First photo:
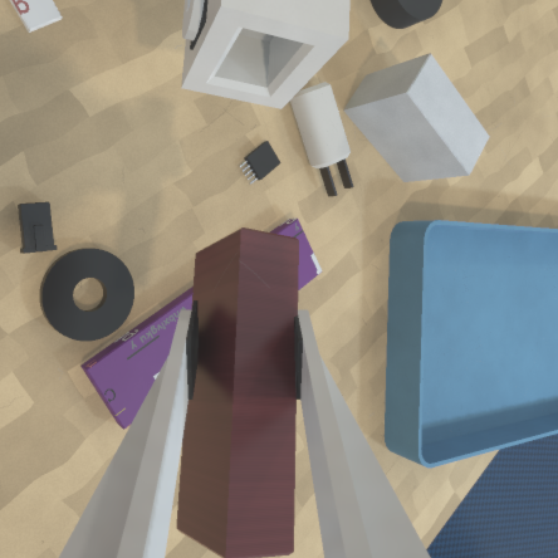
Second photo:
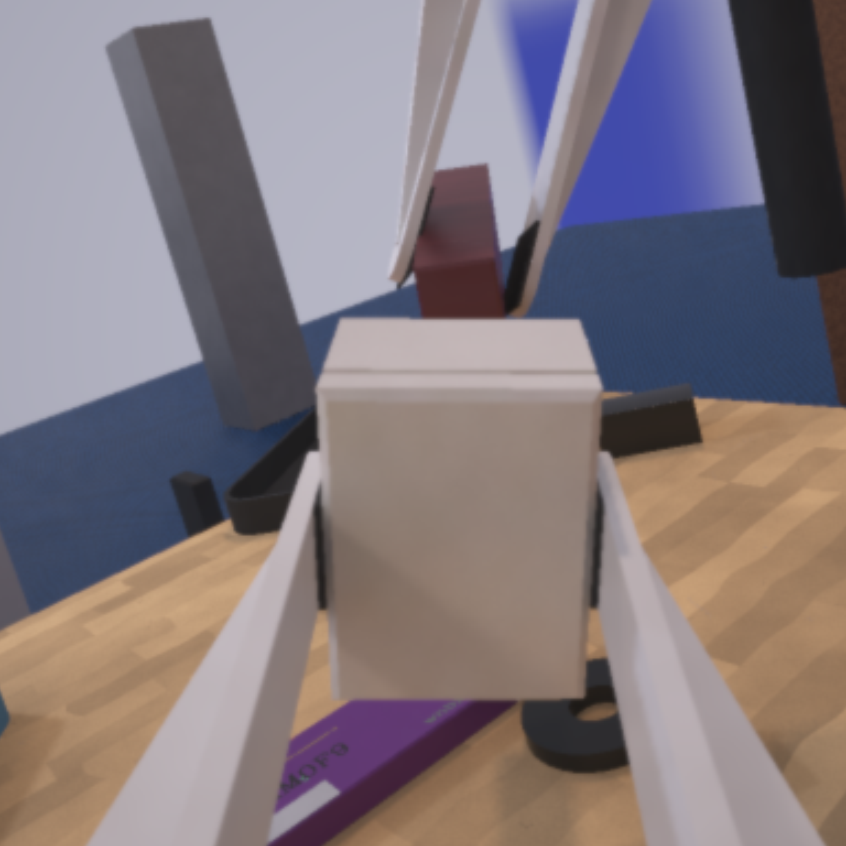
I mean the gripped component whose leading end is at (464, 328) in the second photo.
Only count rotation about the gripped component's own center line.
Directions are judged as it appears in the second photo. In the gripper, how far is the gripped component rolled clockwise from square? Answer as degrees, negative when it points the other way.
-27.4
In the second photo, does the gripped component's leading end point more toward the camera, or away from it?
Toward
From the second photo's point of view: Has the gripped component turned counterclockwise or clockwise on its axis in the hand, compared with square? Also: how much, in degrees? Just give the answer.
Counterclockwise, 27.4 degrees
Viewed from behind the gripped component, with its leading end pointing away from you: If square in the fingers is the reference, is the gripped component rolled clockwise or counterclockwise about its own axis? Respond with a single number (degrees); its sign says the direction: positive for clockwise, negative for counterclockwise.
27.4
